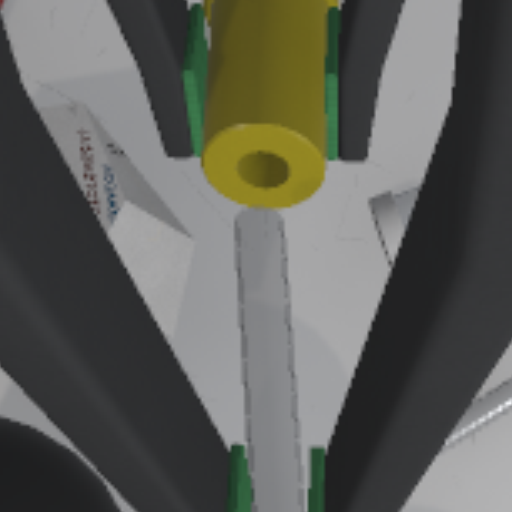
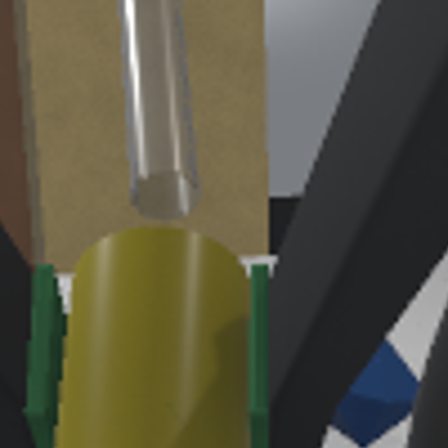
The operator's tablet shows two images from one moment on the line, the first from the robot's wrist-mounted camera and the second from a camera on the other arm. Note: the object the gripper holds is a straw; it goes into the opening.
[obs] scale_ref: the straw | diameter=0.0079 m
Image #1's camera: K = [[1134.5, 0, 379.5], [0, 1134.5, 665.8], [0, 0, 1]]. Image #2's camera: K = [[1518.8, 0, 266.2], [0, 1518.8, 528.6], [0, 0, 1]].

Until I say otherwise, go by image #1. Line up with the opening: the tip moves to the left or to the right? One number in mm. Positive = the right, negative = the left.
0.3
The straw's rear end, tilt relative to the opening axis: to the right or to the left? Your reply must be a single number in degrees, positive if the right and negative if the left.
6
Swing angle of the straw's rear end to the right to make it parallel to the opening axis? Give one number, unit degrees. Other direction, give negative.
-6
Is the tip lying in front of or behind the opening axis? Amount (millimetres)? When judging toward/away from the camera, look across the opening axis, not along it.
2.4 mm in front
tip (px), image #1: [259, 222]
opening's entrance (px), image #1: [263, 170]
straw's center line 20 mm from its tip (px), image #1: [266, 333]
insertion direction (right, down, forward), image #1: [0.01, -0.96, 0.27]
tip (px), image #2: [165, 196]
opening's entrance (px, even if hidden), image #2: [162, 288]
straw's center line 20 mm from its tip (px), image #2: [156, 79]
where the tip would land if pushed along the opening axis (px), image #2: [161, 272]
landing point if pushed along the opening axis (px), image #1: [262, 159]
